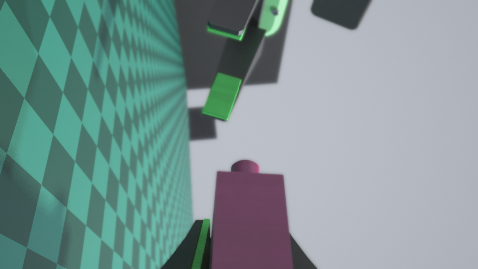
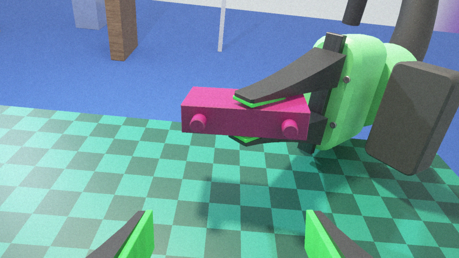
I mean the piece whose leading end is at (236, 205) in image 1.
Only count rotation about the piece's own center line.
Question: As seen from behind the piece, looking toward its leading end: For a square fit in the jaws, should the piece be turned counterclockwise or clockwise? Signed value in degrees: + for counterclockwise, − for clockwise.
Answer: 6
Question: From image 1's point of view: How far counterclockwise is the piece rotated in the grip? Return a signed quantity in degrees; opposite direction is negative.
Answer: -6
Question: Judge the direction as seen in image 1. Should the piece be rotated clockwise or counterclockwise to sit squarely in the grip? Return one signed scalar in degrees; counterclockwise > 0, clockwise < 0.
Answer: 6
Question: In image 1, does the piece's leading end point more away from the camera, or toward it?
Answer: Away
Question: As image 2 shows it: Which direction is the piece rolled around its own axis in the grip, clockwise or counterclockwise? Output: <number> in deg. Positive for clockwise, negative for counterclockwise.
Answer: -6
